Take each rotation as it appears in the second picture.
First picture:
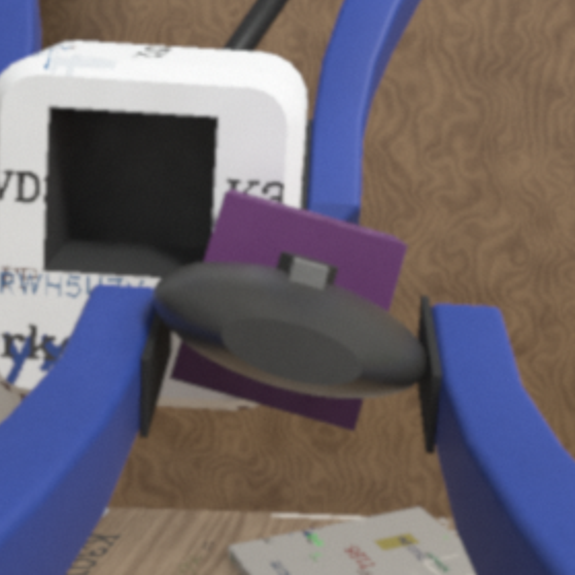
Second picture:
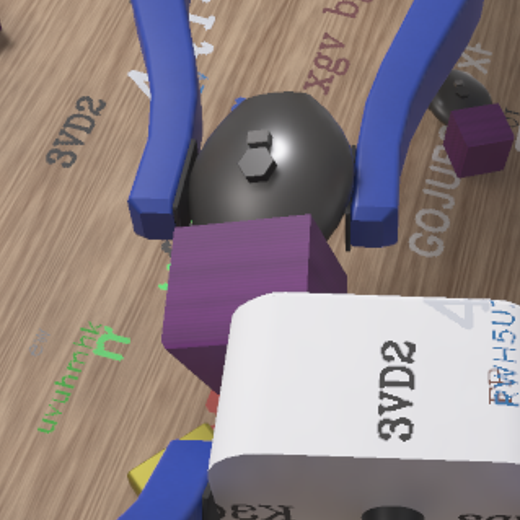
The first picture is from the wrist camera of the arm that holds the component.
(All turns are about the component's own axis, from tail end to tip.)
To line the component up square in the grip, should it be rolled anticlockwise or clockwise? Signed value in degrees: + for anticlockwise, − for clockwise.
-13
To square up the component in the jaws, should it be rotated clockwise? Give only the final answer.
yes
